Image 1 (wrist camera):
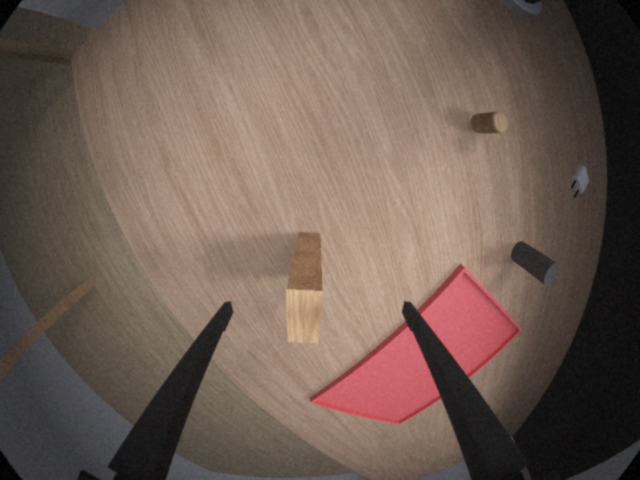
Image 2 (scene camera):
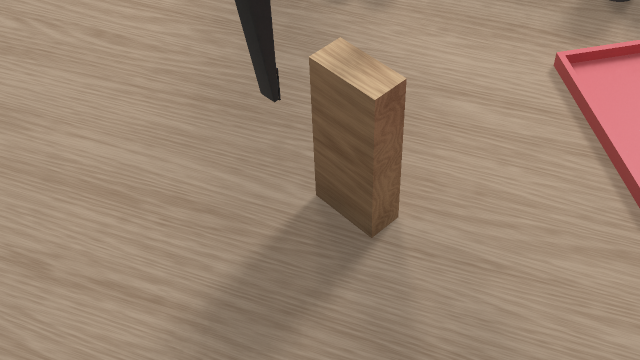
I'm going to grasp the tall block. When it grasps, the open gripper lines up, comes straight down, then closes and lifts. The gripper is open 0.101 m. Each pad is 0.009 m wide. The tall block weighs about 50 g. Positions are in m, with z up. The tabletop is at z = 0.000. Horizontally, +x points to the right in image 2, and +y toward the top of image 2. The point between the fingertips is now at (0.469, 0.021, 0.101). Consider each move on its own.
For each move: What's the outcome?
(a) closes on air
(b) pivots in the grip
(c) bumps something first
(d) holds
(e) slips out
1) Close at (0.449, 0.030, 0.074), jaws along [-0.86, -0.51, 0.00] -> a
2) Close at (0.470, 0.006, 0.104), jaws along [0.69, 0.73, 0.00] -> a
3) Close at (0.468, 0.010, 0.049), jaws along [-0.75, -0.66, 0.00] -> d
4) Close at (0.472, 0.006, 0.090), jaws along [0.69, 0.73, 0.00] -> d
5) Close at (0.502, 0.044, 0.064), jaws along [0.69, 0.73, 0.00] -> c
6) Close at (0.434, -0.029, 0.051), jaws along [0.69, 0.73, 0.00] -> c
